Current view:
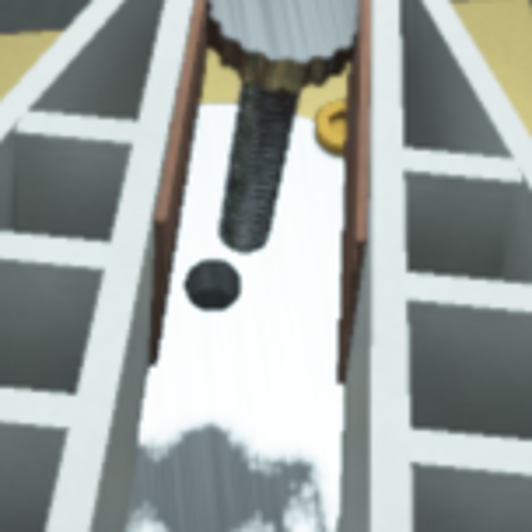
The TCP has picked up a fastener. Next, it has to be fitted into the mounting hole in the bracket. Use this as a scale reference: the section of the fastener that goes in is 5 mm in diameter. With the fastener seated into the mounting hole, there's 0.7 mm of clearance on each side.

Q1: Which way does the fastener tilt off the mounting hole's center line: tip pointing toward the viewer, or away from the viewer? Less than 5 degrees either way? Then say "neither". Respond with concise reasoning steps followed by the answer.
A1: If it were straight, the fastener would be seen about 28° from end-on
It's seen about 37° from end-on
Its upper end leans 37 - 28 = 9° away from the viewer, so its tip points toward the viewer
So: Toward
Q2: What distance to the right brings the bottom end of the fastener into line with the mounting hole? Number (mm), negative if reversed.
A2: -2.6
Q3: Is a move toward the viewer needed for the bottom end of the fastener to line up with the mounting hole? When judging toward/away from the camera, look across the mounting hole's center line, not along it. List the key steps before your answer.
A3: Tip at (243, 233), mounting hole at (213, 285)
Gap along the axis ≈ 27.4 mm
Pushed straight in, it lands at (232, 364)
Its miss has a component of 78.4 px toward the viewer
Scale that way ≈ 9.2 px/mm
Offset = 78.4 / 9.2 = 8.5 mm
So: No
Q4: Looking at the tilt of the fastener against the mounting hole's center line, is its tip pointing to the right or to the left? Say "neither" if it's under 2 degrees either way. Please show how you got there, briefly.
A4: Tip at (243, 233)
20 mm back along its center line: (272, 79)
If it were straight, that would be at (253, 108)
The difference has a component of 17.1 px to the right
At about 12.84 px/mm, that's 17.1 / 12.84 = 1.3 mm
Its upper end leans asin(1.3 / 20) = 4° that way, so its tip points to the left
So: Left
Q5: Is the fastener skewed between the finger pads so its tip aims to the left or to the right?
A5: Left
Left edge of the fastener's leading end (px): (215, 230)
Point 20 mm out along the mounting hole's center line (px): (218, 188)
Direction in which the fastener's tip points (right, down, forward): [-0.13, 0.75, 0.65]
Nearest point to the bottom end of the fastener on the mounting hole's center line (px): (220, 146)
